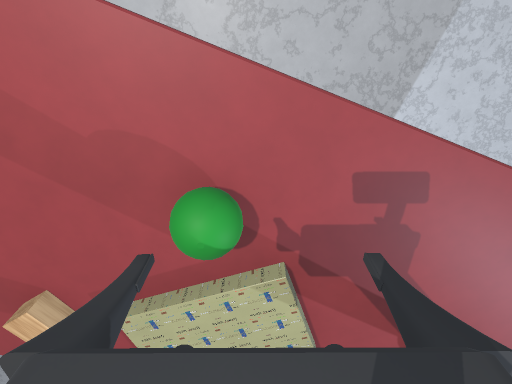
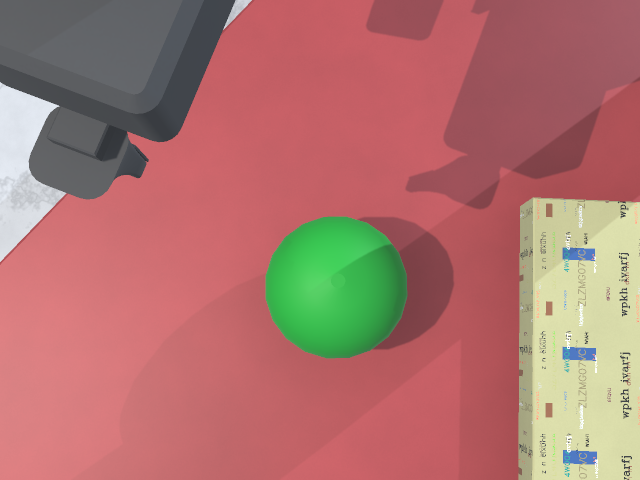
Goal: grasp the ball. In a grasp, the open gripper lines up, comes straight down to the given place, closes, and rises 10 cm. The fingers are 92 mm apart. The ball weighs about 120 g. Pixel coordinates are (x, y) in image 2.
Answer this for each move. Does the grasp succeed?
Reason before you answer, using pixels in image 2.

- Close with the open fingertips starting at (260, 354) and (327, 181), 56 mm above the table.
Way in: clear.
The fingers overlap it by 10 mm from their tips.
They meet a corner or a slope.
That's too steep for friction to hold.
Answer: No.
